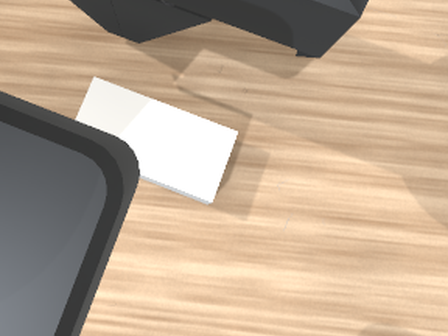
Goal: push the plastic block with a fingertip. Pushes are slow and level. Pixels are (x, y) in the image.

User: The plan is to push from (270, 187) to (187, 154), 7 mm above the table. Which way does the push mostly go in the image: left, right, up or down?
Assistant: left

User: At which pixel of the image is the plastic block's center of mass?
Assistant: (151, 141)

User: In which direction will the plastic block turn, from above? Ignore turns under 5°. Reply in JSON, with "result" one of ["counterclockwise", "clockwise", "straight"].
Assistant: {"result": "straight"}
